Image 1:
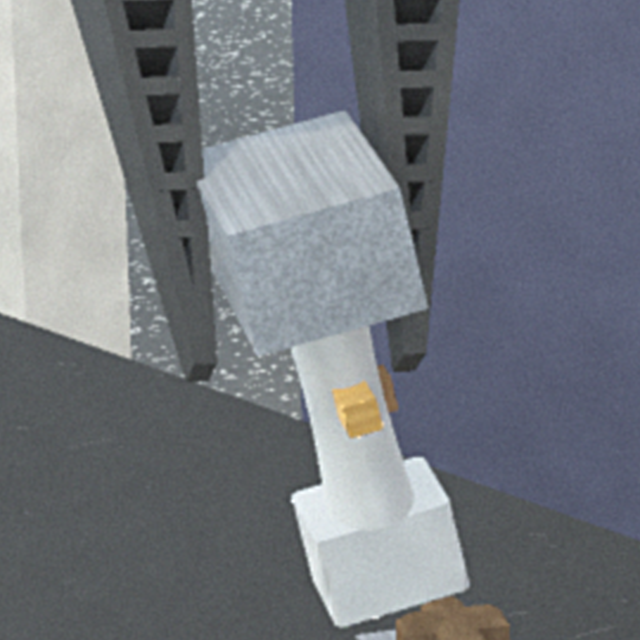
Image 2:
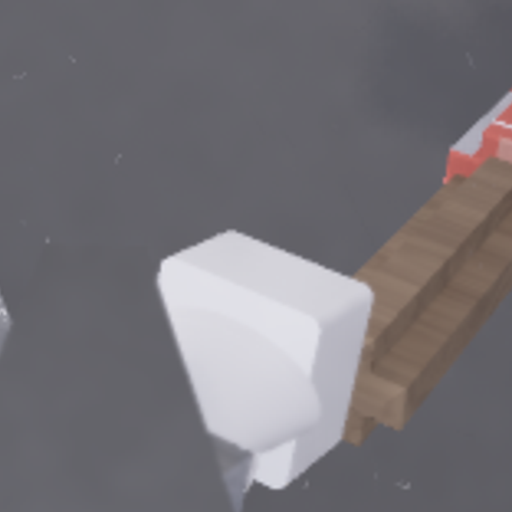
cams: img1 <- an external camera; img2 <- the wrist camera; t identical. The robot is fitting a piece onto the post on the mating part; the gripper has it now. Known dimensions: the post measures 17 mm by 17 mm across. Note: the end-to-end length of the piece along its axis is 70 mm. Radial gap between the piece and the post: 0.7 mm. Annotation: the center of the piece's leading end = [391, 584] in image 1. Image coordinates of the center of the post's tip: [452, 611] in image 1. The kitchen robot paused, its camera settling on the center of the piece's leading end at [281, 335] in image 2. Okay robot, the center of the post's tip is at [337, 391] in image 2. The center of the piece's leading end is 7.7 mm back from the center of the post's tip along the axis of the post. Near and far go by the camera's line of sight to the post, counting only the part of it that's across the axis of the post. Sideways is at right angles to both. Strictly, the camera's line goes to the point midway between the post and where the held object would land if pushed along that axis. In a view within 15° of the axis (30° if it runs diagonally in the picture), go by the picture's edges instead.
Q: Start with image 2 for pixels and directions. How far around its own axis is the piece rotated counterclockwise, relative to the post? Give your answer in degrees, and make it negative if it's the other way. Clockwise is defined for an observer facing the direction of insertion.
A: 0
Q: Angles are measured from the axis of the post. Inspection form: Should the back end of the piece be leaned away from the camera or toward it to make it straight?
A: The back end should be leaned 10° away from the camera.
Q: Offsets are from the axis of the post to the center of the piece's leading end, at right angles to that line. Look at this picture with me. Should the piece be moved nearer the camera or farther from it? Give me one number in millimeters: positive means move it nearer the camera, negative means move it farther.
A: -6.8 mm
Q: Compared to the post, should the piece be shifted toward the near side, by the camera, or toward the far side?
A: Toward the far side, 6.8 mm.
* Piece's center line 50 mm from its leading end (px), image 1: [318, 291]
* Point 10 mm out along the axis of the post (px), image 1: [451, 552]
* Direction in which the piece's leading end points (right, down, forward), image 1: [0.17, 0.91, 0.37]
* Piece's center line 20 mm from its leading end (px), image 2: [200, 384]
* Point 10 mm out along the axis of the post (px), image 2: [301, 432]
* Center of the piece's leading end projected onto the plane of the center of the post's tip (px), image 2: [309, 307]
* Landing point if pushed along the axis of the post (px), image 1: [392, 630]
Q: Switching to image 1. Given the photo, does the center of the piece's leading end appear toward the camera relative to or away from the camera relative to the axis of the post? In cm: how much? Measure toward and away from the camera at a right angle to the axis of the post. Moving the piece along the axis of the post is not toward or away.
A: Toward, 0.73 cm
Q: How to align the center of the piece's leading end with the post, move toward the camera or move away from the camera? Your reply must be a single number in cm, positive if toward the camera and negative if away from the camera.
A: -0.73
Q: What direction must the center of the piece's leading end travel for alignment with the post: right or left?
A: Right
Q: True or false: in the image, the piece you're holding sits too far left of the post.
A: True
